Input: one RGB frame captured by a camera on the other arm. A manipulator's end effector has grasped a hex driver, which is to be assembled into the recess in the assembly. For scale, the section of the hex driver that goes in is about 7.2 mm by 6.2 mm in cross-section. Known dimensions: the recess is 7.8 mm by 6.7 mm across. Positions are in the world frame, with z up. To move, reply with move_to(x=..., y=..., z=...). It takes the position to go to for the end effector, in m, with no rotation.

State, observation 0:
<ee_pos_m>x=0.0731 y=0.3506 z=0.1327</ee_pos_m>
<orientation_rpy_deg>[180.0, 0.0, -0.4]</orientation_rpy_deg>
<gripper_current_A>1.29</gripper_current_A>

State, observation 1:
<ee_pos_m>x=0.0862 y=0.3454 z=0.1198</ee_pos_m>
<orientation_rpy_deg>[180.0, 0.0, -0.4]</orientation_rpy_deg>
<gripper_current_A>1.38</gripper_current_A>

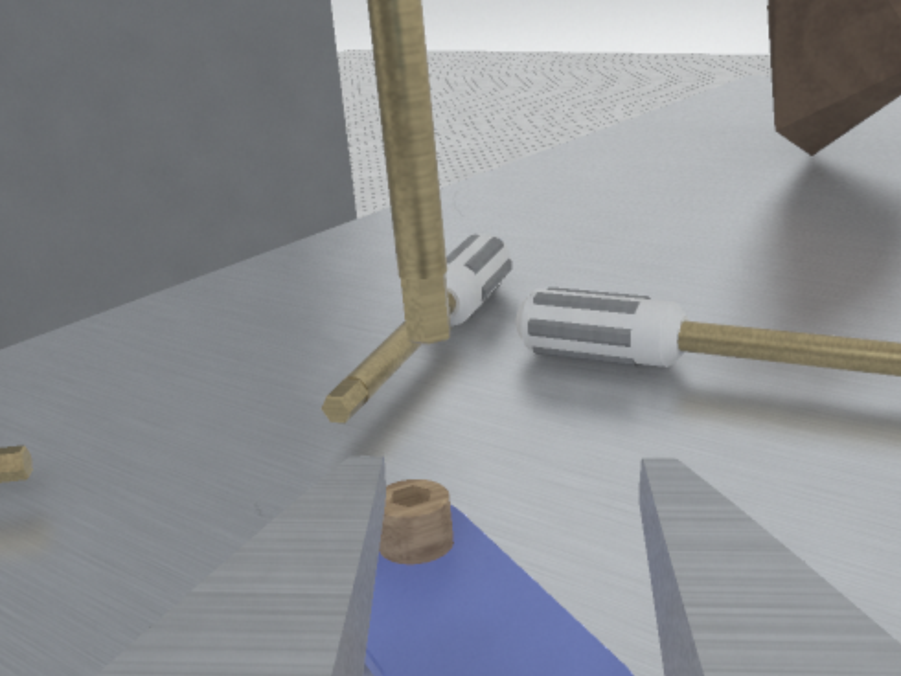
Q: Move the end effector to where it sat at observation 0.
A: move_to(x=0.0731, y=0.3506, z=0.1327)
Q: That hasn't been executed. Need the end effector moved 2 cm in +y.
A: move_to(x=0.0862, y=0.3654, z=0.1198)
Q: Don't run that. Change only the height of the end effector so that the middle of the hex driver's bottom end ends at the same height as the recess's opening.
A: move_to(x=0.0862, y=0.3454, z=0.0868)
